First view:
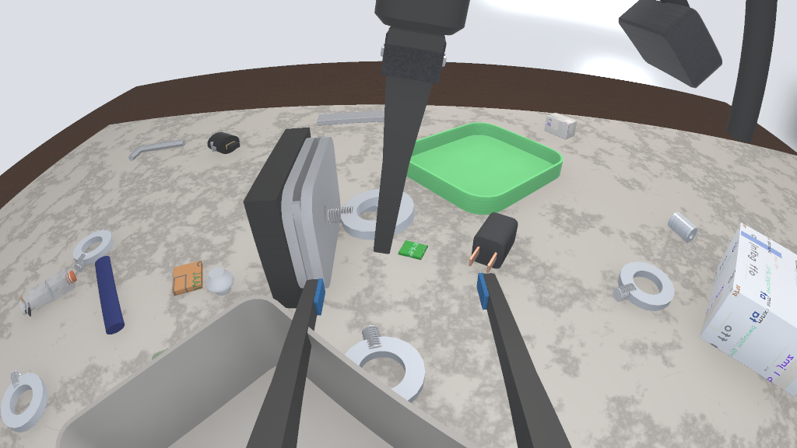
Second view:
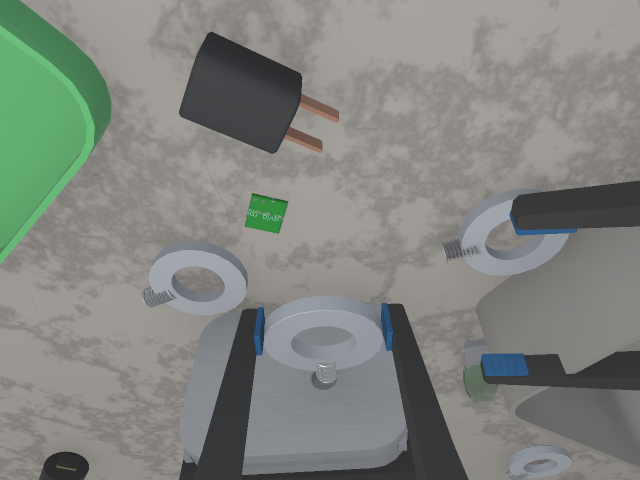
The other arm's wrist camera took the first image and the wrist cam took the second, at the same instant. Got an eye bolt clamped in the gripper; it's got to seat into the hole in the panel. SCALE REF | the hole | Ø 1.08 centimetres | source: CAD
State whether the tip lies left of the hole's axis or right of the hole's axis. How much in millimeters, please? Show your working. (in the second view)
Tip at [327, 372], hole at [323, 377]
Gap along the axis ≈ 2.8 mm
Pushed straight in, it lands at [328, 376]
Its miss has a component of 4.5 px right
Scale that way ≈ 2.35 px/mm
Offset = 4.5 / 2.35 = 1.9 mm
Final answer: right, 1.9 mm
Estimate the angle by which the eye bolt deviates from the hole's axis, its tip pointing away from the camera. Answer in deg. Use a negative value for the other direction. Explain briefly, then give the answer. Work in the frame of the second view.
If it were straight, the eye bolt would be seen about 33° from end-on
It's seen about 26° from end-on
Its tail end leans 33 - 26 = 7° closer to the camera, so its tip points farther from the camera
Final answer: 7
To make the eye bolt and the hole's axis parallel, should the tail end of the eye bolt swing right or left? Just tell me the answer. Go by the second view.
left
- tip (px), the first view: [329, 216]
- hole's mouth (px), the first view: [325, 214]
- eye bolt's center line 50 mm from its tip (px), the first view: [411, 209]
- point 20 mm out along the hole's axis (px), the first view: [357, 213]
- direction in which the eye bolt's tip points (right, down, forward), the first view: [-0.99, 0.08, 0.10]
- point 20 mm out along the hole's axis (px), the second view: [317, 349]
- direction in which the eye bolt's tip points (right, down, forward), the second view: [0.06, 0.67, 0.74]
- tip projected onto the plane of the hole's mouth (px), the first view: [325, 216]
